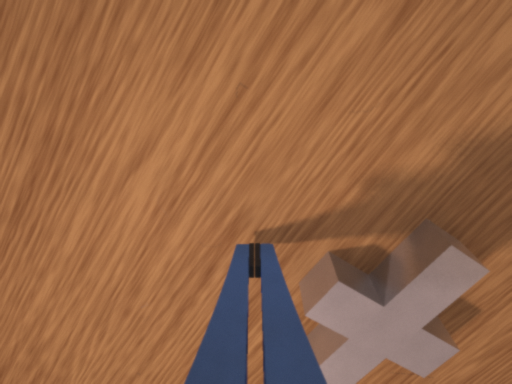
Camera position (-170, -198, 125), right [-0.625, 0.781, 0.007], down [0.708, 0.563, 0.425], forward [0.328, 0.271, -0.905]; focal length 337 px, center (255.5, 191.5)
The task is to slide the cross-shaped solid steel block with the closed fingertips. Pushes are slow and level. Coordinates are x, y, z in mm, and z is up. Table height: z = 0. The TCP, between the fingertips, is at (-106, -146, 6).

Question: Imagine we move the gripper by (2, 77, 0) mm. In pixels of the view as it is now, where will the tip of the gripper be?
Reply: (376, 332)

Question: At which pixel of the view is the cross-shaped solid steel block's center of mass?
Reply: (377, 315)

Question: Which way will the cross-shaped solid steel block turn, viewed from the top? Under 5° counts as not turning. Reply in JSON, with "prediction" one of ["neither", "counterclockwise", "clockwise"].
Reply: {"prediction": "counterclockwise"}

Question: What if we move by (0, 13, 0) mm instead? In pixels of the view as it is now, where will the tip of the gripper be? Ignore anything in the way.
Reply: (277, 263)

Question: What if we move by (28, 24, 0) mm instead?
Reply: (257, 313)
